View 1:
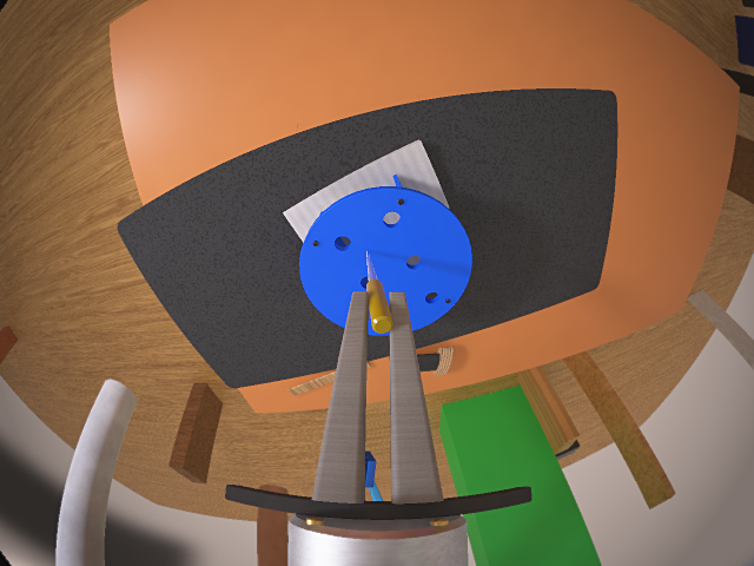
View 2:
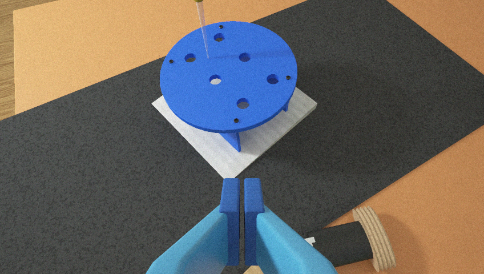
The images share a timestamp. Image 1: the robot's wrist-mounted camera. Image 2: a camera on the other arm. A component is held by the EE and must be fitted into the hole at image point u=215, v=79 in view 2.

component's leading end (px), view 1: (367, 251)
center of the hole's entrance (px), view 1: (368, 282)
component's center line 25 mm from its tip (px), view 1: (369, 264)
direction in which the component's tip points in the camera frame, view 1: [-0.14, -0.41, 0.90]
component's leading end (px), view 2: (208, 58)
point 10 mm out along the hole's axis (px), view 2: (213, 72)
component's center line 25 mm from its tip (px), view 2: (204, 33)
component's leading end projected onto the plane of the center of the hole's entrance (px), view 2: (208, 58)
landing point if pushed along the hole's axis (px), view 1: (367, 251)
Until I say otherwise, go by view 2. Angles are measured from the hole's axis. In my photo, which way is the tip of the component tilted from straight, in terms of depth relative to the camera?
Toward the camera
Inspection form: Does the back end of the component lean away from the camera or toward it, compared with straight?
The back end leans 11° away from the camera.
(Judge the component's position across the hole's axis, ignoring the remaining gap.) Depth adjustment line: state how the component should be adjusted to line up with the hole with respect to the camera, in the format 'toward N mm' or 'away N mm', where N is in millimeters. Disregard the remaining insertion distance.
toward 26 mm
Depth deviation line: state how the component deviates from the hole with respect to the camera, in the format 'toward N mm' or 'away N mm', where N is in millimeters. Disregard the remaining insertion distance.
away 26 mm
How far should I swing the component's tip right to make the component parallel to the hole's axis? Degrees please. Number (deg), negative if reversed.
3
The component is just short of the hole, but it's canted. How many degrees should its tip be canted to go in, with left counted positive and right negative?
-3°
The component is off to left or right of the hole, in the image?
Left
